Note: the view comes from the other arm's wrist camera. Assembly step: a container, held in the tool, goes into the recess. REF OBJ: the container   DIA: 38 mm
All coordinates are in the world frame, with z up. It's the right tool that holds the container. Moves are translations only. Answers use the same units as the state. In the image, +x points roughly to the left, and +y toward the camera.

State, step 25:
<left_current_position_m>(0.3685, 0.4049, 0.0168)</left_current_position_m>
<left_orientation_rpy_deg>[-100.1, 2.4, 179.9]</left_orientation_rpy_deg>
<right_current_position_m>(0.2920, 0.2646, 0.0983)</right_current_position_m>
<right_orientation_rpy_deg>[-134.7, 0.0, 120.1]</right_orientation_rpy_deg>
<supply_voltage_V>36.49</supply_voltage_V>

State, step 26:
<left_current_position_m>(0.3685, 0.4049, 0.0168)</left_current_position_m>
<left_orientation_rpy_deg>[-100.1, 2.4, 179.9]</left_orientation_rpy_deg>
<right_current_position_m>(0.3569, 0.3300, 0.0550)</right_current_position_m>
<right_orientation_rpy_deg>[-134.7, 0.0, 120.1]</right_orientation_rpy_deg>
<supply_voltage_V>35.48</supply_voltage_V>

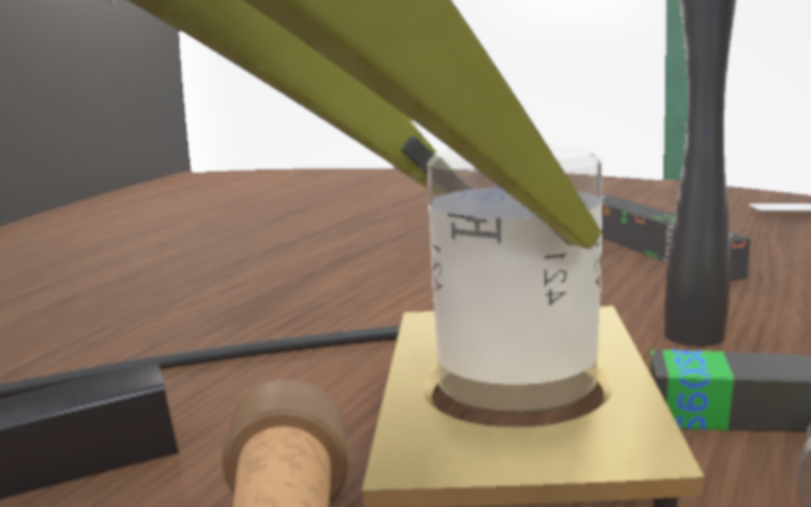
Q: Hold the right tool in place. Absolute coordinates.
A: (0.3569, 0.3300, 0.0550)
